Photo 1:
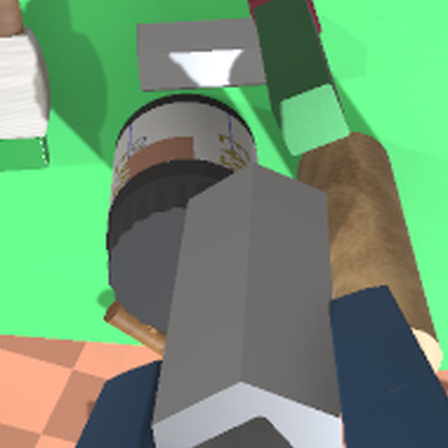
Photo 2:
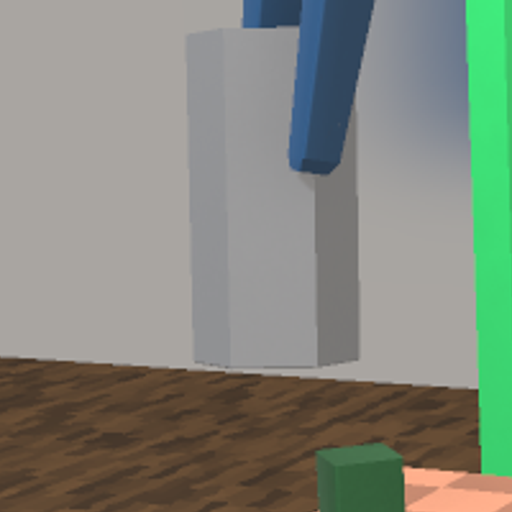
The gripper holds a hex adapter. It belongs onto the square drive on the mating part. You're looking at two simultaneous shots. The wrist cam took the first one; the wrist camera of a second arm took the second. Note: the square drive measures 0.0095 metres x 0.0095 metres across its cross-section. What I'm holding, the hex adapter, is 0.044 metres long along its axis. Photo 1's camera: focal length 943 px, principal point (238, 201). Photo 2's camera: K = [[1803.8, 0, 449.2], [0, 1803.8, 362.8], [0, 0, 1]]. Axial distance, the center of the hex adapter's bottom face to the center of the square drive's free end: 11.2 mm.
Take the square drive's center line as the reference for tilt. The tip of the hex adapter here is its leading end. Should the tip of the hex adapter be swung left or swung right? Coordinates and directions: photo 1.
It should be swung left.
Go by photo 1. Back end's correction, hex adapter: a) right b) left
a
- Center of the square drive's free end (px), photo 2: (359, 454)
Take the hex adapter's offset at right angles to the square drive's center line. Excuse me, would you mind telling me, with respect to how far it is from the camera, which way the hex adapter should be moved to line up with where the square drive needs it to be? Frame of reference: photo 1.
Nearer the camera
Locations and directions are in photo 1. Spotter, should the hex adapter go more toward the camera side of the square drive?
Yes
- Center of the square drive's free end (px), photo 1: (310, 120)
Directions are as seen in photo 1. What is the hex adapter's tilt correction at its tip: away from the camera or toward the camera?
The tip needs 2° toward the camera.
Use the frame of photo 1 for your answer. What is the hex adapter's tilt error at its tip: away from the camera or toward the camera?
The tip is off by 2° away from the camera.
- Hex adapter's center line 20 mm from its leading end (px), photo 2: (274, 213)
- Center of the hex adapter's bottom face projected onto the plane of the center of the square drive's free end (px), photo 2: (281, 441)
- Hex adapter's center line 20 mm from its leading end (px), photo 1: (256, 316)
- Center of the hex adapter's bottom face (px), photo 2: (277, 361)
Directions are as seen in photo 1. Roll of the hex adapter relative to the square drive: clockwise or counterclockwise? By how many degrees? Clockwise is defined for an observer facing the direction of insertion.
13 degrees counterclockwise
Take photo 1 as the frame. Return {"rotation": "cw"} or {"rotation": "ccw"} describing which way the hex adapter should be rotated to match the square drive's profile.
{"rotation": "cw"}
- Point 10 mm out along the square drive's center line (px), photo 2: (355, 380)
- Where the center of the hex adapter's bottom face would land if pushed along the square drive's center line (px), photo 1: (254, 186)
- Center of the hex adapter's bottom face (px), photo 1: (260, 228)
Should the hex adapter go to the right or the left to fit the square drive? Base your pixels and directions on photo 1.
It should go to the right.
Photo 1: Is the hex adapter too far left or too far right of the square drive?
left
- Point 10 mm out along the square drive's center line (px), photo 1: (319, 155)
